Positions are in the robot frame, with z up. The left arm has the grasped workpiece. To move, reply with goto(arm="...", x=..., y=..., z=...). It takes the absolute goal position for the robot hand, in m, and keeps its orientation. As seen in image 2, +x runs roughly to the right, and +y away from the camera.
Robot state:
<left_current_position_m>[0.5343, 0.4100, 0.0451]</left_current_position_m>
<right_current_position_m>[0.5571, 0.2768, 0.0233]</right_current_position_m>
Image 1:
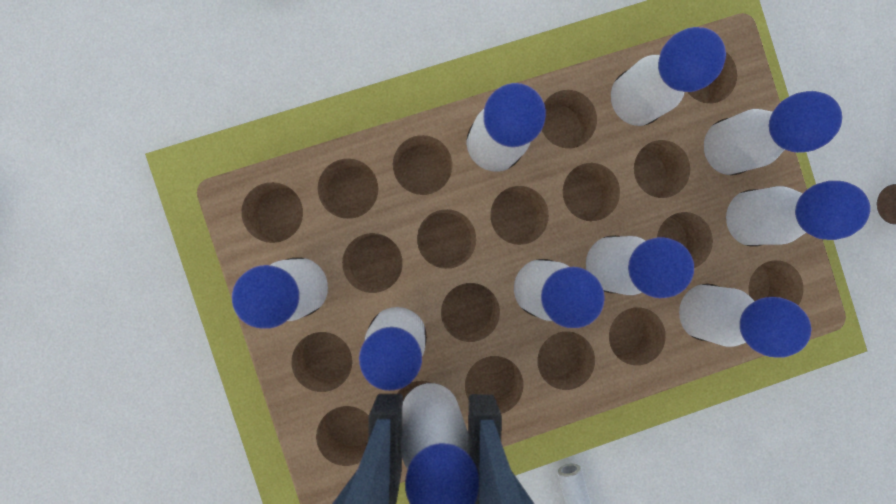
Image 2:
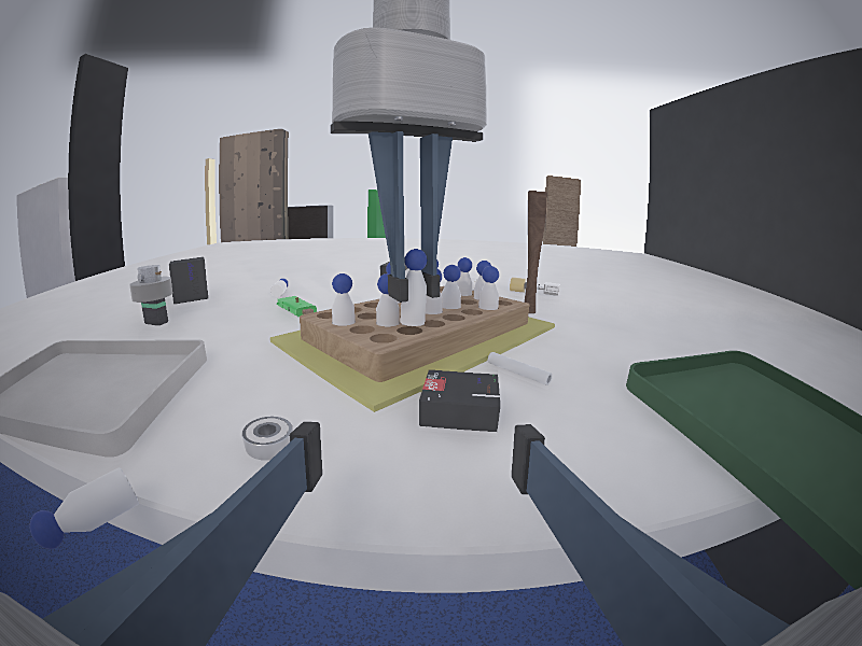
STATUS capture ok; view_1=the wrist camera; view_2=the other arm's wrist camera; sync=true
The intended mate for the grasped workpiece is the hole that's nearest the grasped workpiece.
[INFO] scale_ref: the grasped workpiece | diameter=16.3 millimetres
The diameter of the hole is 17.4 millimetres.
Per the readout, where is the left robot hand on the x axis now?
0.5343

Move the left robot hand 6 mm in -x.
goto(arm="left", x=0.5283, y=0.4100, z=0.0451)
